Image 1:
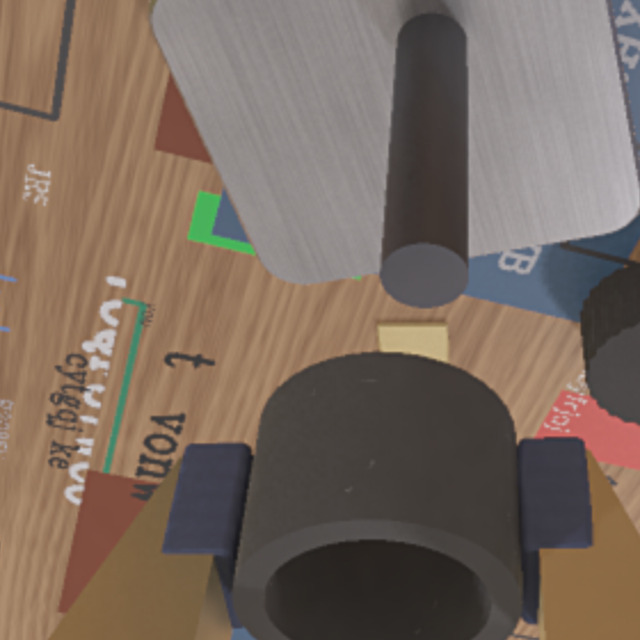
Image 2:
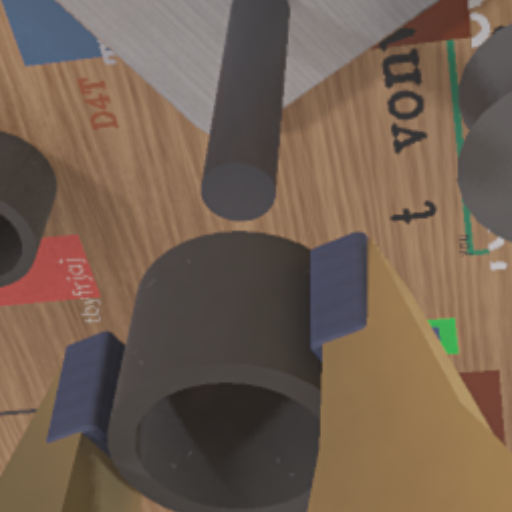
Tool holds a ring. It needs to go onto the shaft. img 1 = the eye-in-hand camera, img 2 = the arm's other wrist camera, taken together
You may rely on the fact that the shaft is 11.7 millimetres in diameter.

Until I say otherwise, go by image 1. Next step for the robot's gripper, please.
It's lined up and straight, so slide it straight on.
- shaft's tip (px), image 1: [424, 276]
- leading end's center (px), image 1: [387, 437]
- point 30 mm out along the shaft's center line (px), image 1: [418, 459]
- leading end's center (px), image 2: [245, 312]
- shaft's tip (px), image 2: [238, 192]
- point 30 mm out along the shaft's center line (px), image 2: [220, 338]
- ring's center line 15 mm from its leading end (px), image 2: [237, 402]
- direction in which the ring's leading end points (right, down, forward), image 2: [0.04, -0.58, 0.81]
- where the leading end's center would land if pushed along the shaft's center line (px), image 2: [258, 185]
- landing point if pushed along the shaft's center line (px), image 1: [397, 276]
